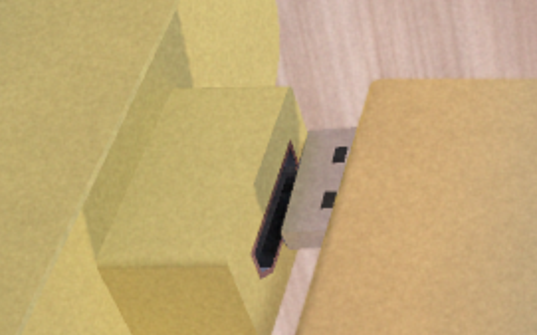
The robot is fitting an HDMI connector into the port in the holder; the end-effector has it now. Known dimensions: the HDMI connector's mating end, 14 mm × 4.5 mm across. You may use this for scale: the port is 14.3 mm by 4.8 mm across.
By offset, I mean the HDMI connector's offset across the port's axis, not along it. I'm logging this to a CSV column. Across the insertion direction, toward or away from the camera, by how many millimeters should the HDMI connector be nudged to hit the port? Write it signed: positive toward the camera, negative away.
2.2

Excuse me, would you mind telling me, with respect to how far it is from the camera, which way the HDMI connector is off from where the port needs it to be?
Too far from the camera

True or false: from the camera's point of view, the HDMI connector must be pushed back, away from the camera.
False

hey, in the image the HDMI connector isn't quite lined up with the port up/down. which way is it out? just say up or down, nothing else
up

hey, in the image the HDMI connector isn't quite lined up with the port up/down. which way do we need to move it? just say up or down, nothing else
down

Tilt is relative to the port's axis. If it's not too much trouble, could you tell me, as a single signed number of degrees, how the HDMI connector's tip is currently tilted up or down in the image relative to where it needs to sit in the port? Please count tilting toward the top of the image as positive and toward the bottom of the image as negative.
-3°

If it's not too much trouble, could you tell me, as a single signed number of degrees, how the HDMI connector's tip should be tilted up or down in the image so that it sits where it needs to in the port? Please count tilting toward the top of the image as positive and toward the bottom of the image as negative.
+3°

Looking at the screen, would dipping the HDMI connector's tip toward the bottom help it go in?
No
